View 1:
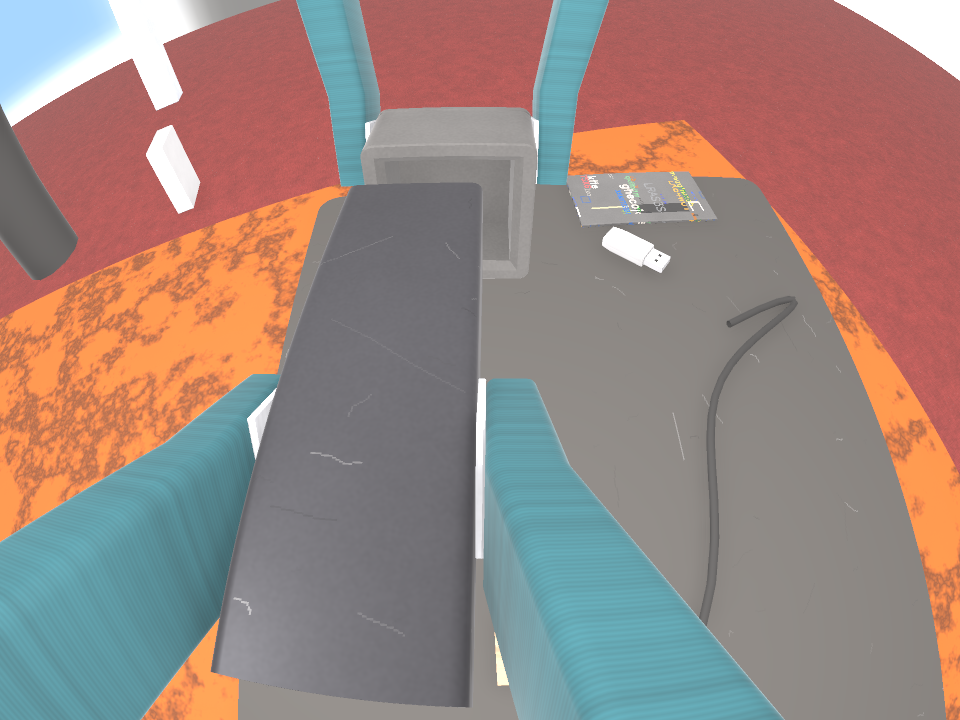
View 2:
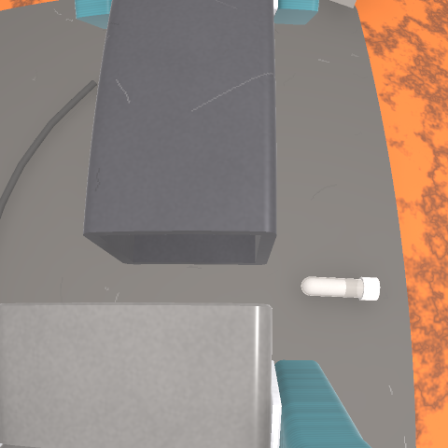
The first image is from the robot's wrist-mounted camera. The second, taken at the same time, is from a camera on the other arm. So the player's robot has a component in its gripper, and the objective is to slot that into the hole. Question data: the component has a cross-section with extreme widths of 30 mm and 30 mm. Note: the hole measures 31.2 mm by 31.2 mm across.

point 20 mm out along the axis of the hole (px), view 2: x=153, y=205
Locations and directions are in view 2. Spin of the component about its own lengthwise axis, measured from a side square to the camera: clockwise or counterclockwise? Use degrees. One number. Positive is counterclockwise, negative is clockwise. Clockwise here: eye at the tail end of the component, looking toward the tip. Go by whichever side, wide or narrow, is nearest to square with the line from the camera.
-6.6
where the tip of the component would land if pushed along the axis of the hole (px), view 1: x=423, y=212
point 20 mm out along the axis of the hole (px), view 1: x=445, y=267
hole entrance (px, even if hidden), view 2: x=149, y=312
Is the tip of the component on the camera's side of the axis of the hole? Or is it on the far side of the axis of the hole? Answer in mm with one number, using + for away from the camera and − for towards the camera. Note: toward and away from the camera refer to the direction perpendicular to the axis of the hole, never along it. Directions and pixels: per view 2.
-3
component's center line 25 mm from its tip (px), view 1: x=405, y=312
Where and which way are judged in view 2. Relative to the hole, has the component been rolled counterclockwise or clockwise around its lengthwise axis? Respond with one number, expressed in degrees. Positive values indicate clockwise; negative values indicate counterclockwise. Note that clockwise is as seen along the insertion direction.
0.0
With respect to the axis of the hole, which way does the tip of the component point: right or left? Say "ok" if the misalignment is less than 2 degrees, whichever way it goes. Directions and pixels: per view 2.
ok
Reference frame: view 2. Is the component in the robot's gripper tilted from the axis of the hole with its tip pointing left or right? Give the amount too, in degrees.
0.2 degrees left
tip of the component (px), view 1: x=418, y=237
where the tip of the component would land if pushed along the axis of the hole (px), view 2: x=185, y=311
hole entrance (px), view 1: x=450, y=217
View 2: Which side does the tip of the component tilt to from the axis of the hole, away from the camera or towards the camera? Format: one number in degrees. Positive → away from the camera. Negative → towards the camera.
0.1
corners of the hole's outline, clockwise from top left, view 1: x=382, y=165, x=514, y=164, x=510, y=265, x=396, y=264
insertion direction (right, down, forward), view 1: [0.01, -0.77, 0.64]
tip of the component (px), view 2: x=186, y=250
